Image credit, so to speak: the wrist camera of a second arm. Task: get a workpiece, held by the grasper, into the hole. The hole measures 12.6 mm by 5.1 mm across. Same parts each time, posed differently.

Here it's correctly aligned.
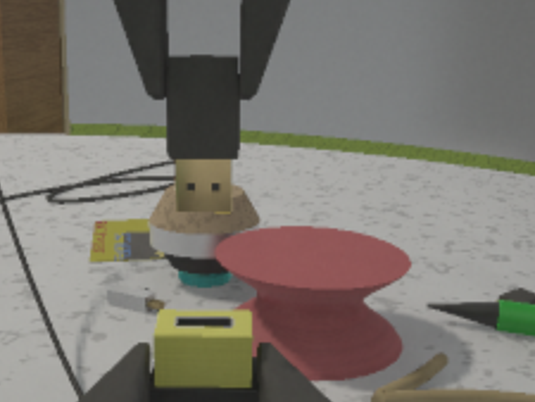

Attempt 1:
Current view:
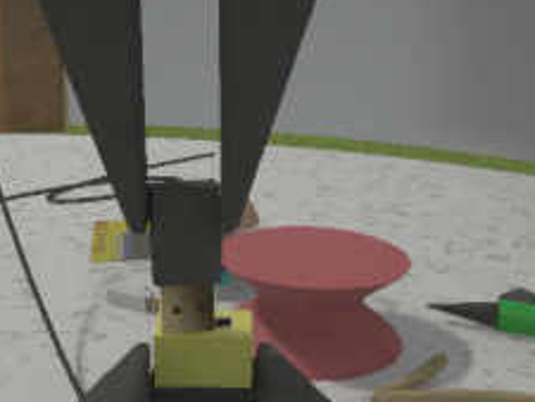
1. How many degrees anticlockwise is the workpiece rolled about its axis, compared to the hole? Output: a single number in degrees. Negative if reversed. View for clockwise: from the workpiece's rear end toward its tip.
10.2
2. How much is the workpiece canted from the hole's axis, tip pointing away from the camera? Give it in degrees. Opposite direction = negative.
0.0
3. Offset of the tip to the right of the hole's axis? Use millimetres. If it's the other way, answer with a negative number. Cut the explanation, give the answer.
-4
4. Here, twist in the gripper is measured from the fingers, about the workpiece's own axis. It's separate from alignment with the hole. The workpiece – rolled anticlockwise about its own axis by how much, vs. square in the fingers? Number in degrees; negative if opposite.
7.9
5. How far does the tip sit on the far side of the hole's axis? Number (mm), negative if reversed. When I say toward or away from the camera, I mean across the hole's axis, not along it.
-4
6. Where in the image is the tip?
(187, 328)
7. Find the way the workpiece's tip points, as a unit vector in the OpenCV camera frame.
[0.02, 0.87, 0.48]

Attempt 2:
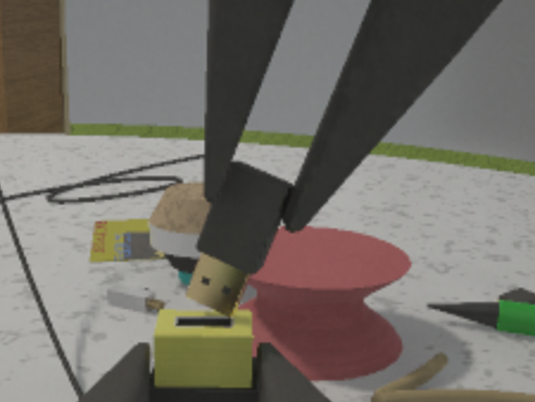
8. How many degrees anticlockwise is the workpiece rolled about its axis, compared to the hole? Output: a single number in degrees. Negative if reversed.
-17.0
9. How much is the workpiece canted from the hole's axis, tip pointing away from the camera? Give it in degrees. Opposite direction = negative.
0.0
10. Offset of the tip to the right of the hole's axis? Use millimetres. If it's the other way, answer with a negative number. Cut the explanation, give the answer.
1
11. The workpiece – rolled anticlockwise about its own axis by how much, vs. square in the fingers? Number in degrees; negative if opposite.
-17.0
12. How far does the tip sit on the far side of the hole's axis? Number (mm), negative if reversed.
4
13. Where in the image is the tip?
(210, 304)
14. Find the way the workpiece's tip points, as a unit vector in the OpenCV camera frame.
[-0.34, 0.82, 0.46]

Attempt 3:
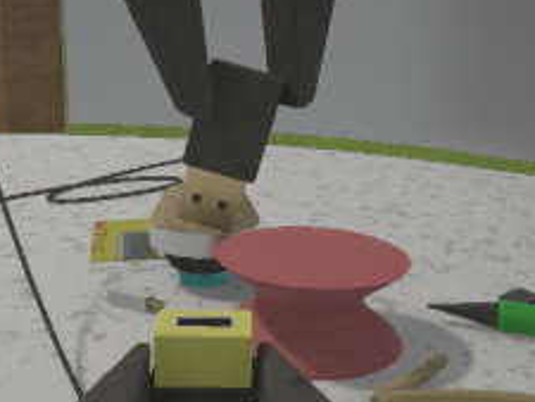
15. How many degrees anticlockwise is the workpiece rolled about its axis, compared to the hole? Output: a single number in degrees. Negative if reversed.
-3.5
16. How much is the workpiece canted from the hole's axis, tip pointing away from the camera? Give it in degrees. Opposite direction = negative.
1.9
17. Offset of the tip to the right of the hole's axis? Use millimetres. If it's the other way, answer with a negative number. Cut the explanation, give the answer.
0
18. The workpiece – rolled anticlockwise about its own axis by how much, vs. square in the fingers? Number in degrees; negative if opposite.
-25.7
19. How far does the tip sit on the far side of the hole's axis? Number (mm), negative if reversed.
-9
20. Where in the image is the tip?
(203, 224)
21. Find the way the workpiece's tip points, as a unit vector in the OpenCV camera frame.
[-0.26, 0.83, 0.50]

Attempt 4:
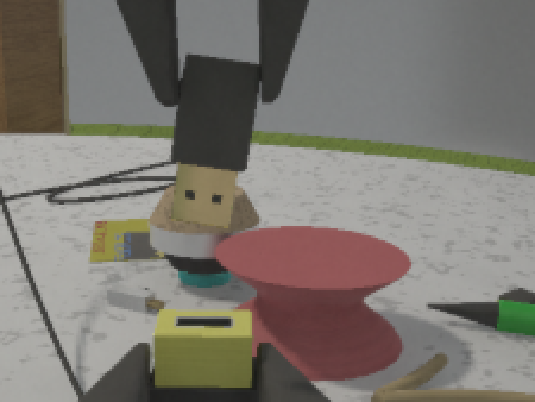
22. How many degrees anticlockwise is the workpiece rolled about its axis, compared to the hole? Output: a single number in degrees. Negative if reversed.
-1.1
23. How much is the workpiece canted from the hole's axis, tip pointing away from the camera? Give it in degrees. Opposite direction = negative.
-2.7
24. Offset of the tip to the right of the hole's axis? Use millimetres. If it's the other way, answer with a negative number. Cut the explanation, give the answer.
-1
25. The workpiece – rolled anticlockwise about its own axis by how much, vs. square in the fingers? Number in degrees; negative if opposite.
0.4
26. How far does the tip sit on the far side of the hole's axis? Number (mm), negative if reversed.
-11
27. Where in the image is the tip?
(200, 221)
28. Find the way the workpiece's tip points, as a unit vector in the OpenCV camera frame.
[-0.14, 0.89, 0.44]

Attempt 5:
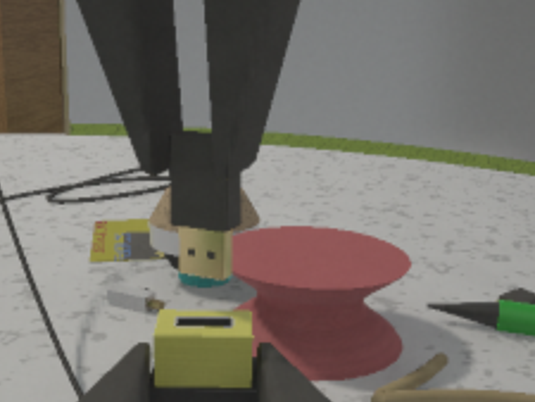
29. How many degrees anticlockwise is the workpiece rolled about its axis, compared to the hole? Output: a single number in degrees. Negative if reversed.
-26.2
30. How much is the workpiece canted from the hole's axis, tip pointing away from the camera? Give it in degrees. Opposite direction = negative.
-2.1
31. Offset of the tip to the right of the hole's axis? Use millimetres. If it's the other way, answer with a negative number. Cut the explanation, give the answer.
0
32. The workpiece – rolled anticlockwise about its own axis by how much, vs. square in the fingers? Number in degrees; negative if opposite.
0.1
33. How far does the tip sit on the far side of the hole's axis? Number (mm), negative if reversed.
9
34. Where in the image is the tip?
(205, 274)
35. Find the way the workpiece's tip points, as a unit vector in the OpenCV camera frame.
[0.00, 0.89, 0.45]

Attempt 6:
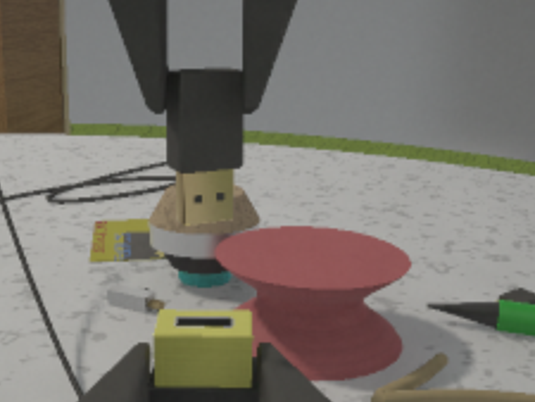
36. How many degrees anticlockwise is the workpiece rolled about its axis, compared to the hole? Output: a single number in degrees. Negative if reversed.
27.6
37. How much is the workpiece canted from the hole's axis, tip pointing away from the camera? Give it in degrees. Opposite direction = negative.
0.0
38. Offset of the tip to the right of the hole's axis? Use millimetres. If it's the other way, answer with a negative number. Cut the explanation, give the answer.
0
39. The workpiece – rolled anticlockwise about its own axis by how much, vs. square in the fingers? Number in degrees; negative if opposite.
27.6
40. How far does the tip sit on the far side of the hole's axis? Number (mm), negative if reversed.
2
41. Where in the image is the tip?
(205, 220)
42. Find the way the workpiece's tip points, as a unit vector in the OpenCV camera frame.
[0.00, 0.87, 0.48]
